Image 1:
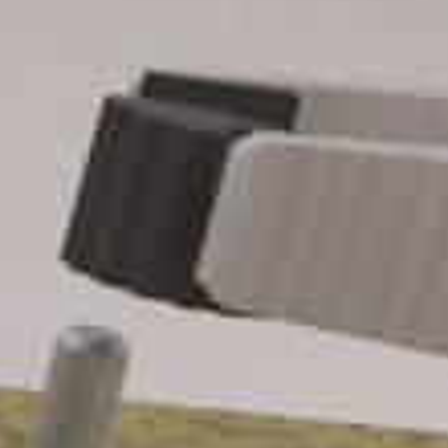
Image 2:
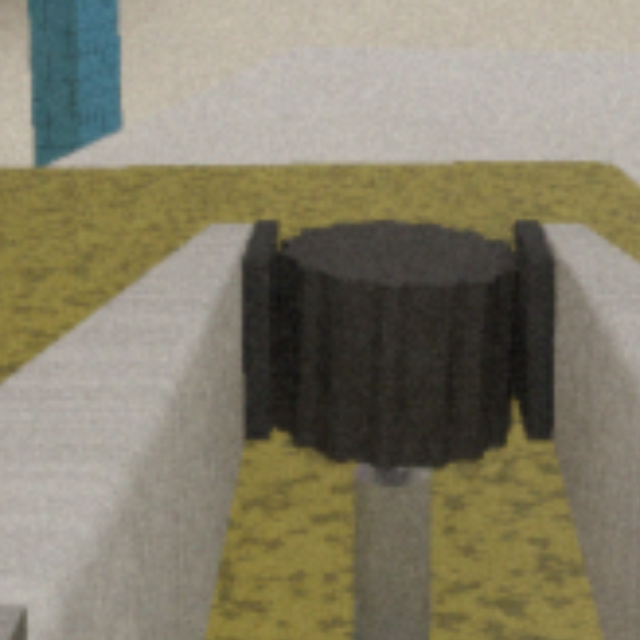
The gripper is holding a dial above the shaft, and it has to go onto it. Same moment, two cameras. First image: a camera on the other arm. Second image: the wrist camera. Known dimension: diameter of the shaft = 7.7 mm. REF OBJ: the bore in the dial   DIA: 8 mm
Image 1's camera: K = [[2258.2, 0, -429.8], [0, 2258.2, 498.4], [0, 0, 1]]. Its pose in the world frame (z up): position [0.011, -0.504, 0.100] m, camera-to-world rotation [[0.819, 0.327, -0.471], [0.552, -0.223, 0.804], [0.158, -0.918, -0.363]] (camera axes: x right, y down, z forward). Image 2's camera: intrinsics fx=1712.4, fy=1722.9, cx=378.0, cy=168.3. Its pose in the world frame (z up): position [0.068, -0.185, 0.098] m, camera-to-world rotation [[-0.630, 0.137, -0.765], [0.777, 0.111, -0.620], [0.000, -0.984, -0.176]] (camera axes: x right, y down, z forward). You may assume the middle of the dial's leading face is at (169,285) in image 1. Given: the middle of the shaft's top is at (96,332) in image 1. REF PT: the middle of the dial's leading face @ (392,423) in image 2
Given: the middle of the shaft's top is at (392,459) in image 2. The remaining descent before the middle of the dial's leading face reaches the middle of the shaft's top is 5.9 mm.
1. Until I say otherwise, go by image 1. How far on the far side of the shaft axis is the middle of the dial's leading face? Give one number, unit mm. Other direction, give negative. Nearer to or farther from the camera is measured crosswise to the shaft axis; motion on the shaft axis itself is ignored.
2
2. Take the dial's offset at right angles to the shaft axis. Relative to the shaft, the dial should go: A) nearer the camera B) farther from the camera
A
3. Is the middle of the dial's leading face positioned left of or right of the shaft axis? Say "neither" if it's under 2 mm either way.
right
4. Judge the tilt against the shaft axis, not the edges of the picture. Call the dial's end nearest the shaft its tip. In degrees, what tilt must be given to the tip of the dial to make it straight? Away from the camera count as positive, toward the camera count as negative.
+3.5°
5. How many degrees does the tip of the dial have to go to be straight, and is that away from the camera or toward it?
3.5°, away from the camera
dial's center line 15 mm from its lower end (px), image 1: (212,140)
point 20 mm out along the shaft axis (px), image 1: (145,141)
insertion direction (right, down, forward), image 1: [-0.16, 0.92, 0.36]
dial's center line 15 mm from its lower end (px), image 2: (400,270)
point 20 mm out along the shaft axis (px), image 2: (392,261)
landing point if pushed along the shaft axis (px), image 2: (392,482)
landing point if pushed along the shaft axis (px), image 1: (154,340)
